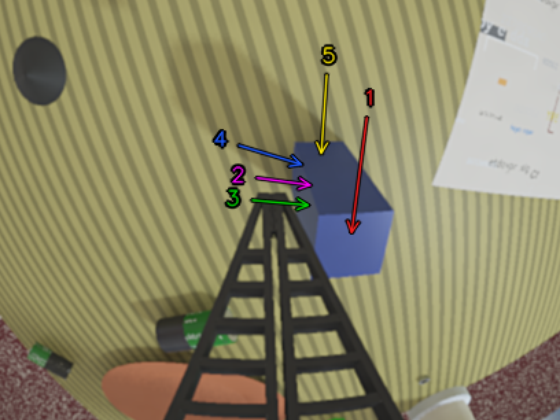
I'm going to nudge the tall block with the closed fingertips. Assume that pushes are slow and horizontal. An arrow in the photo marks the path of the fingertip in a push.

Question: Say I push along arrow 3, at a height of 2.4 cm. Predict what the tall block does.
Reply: It slides, and turns counterclockwise by about 30° (seen from above).
